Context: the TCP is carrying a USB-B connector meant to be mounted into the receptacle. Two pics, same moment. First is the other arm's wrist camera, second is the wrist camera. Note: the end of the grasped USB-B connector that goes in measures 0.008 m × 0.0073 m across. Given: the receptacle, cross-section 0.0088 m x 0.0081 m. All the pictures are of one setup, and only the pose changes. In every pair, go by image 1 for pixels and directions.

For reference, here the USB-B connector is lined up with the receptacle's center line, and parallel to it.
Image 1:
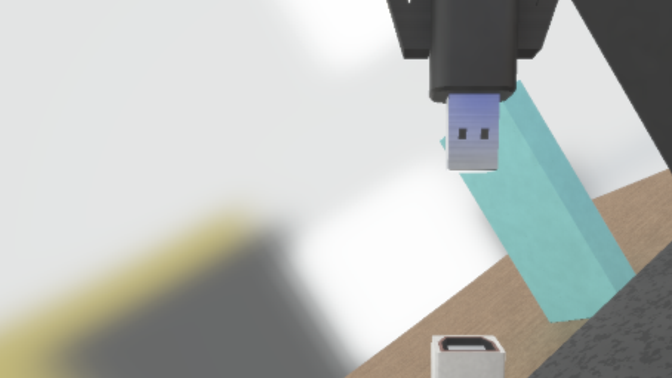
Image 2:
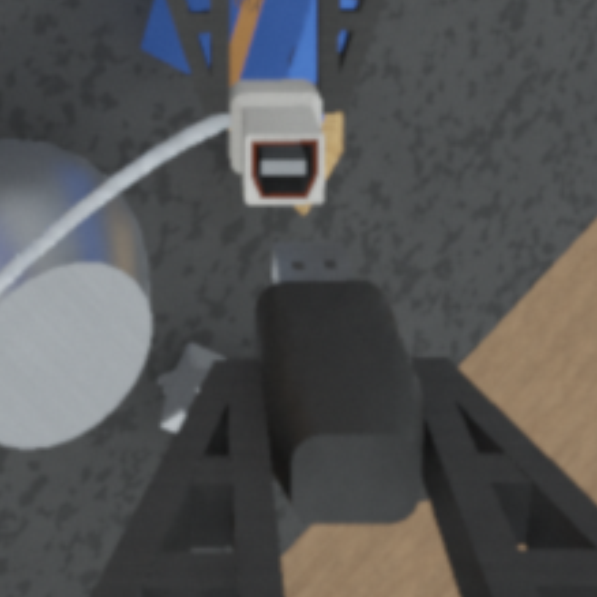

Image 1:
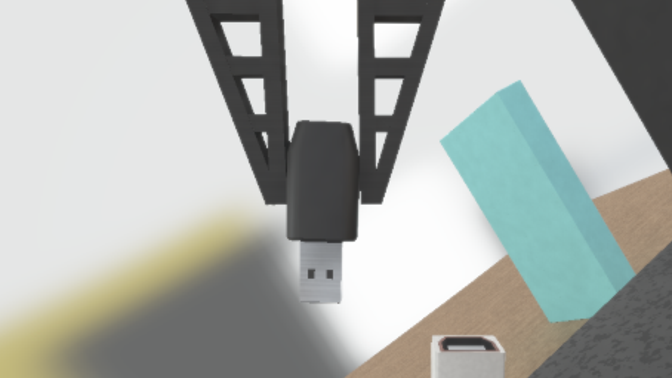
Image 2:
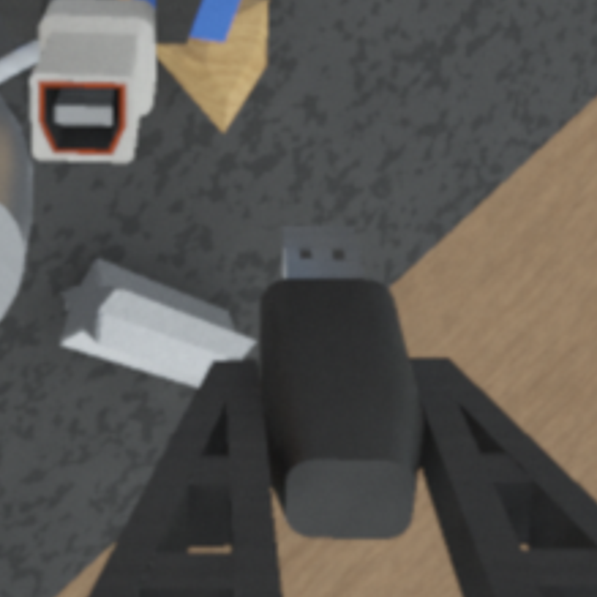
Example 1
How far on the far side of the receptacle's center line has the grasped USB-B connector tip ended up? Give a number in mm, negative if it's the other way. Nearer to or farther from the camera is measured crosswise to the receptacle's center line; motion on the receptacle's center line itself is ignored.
14.0
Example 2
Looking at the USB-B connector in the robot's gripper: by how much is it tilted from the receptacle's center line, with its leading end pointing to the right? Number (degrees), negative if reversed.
-2
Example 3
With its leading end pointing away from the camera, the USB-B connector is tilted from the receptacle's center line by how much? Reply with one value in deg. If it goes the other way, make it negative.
0
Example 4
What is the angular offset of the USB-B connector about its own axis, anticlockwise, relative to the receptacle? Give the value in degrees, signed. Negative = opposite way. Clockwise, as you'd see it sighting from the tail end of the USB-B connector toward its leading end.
3
